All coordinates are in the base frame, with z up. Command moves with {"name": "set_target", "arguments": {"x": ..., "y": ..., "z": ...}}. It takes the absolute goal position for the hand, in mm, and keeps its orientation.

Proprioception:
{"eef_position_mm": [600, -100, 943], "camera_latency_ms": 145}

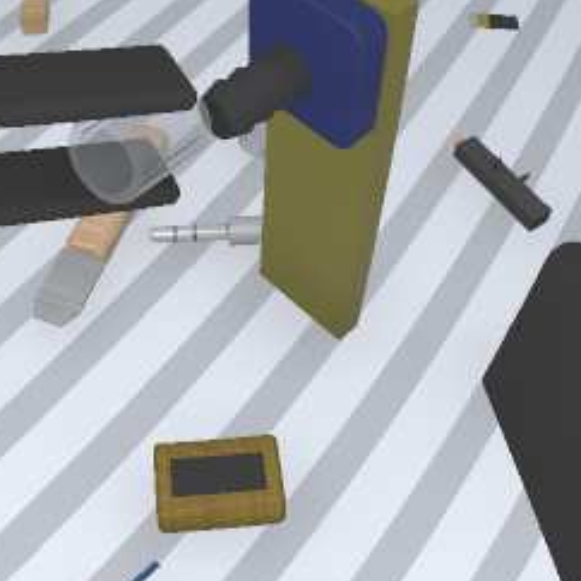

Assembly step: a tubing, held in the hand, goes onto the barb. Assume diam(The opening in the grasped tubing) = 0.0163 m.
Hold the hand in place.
{"name": "set_target", "arguments": {"x": 600, "y": -100, "z": 943}}
